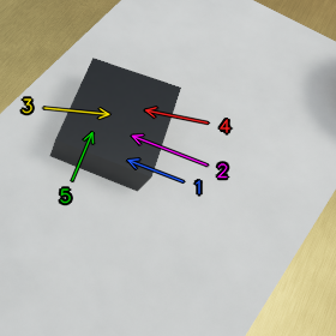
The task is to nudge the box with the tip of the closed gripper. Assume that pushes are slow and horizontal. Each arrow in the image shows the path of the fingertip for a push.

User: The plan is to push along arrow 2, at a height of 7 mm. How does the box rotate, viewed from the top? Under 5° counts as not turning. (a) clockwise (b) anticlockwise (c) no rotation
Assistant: c

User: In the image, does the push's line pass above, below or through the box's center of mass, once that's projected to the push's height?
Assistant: Through it

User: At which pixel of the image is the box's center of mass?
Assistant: [114, 122]

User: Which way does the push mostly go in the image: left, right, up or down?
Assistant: left

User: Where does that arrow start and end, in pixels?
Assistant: From [207, 165] to [132, 136]
